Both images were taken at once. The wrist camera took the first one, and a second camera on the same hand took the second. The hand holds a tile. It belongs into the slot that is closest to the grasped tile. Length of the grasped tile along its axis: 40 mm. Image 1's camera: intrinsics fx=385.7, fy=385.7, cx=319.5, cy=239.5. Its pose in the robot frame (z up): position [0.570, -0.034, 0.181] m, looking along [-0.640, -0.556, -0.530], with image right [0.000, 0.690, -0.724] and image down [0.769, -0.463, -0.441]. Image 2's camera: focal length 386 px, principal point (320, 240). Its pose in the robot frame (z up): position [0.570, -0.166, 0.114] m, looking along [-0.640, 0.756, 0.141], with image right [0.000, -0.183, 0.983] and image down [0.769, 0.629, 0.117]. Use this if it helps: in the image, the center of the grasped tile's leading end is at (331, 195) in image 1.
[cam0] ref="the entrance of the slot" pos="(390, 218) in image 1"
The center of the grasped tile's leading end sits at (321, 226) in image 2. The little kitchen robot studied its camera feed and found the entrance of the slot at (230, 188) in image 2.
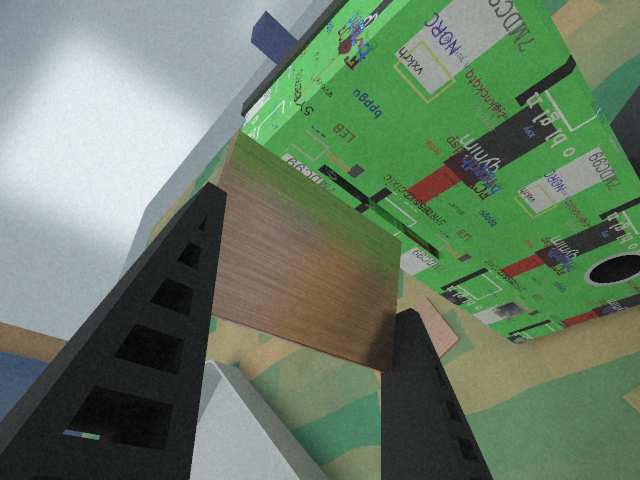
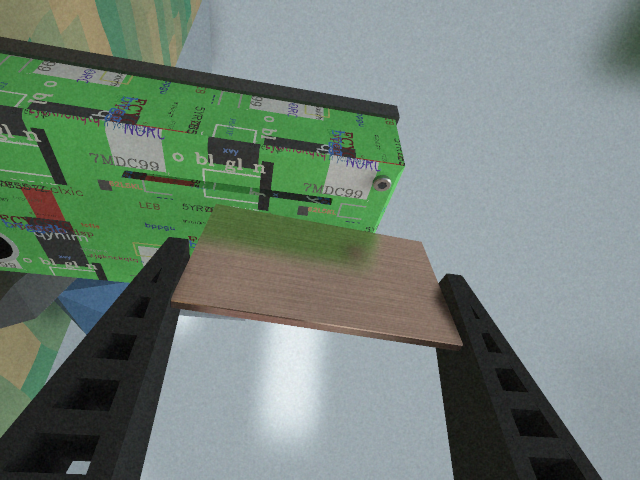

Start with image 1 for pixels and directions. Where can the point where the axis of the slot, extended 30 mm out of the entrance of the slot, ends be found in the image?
(403, 299)

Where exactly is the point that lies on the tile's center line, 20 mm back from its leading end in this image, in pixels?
(319, 264)

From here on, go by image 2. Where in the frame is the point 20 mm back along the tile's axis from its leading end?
(321, 267)

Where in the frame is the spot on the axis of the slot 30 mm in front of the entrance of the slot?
(212, 271)

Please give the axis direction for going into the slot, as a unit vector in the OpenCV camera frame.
[0.00, -0.77, 0.64]

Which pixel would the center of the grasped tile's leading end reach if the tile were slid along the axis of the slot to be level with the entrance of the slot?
(321, 202)

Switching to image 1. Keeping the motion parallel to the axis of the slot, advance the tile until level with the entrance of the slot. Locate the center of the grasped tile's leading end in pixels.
(331, 171)

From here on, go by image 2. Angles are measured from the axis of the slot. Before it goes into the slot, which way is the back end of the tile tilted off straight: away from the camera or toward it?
The back end is tilted 17° toward the camera.

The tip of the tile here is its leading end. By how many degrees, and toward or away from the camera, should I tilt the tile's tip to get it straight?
17 degrees, toward the camera.

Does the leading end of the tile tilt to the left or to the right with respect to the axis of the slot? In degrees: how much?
3° right

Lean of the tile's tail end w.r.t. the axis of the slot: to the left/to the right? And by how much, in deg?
3° left

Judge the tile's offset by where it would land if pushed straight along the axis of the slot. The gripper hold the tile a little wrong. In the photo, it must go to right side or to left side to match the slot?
Left side

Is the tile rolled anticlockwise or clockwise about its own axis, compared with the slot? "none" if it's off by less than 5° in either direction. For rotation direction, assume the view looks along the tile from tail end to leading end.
none

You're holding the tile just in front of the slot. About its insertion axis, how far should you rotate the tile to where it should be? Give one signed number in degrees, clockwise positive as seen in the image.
-2°

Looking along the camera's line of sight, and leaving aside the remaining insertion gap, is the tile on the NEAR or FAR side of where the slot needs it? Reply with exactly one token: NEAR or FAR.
FAR

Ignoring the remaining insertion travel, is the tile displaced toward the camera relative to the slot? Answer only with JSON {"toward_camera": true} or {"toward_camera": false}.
{"toward_camera": false}
